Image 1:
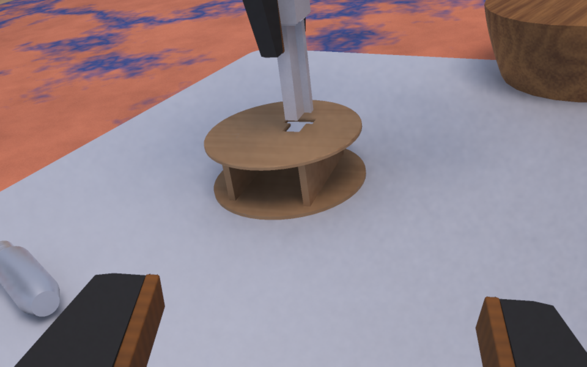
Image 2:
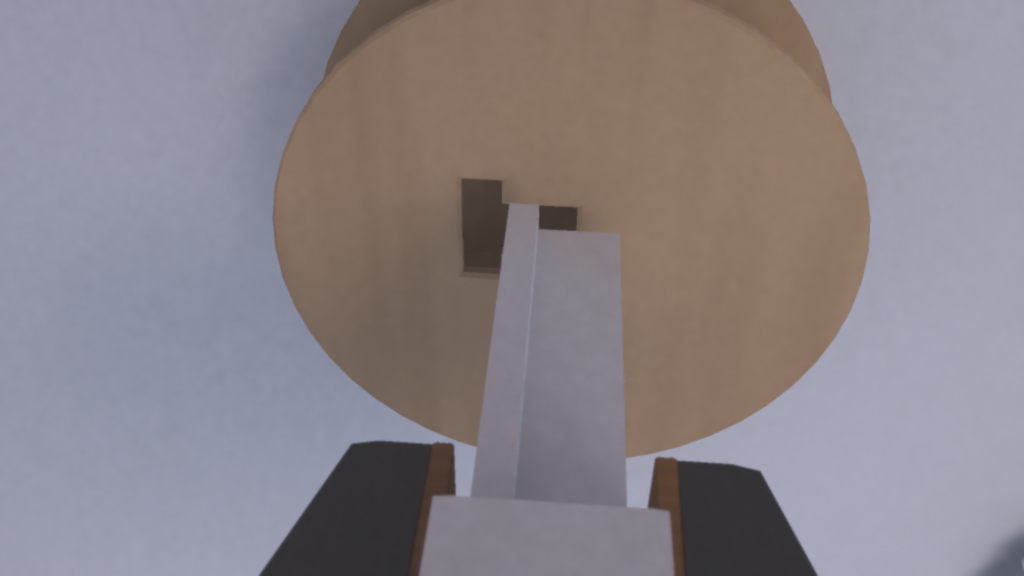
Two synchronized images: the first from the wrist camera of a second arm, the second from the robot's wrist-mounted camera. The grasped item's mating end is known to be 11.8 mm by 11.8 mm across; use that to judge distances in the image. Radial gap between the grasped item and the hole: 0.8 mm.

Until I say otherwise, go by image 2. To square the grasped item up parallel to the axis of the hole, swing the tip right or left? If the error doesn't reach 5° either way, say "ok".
ok
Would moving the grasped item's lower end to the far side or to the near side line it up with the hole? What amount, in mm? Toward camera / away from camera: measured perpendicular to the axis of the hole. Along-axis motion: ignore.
Far side, 3 mm
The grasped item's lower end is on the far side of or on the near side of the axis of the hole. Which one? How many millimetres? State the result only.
Near side, 3 mm
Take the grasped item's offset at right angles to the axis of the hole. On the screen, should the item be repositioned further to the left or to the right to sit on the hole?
It should be repositioned further to the left.
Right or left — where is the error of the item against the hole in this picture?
Right
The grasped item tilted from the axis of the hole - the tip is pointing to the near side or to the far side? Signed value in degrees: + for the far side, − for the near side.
1
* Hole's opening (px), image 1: [296, 124]
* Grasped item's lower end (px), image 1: [296, 114]
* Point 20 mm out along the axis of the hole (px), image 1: [290, 82]
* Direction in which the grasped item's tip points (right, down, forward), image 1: [0.11, 0.87, 0.49]
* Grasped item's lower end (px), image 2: [563, 251]
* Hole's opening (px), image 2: [518, 232]
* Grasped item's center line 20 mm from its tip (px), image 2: [556, 376]
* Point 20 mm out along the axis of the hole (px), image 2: [504, 347]
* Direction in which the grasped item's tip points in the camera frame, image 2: [0.07, -0.61, 0.79]
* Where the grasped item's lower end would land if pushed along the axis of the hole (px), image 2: [565, 214]
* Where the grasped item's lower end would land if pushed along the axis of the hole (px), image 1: [298, 129]
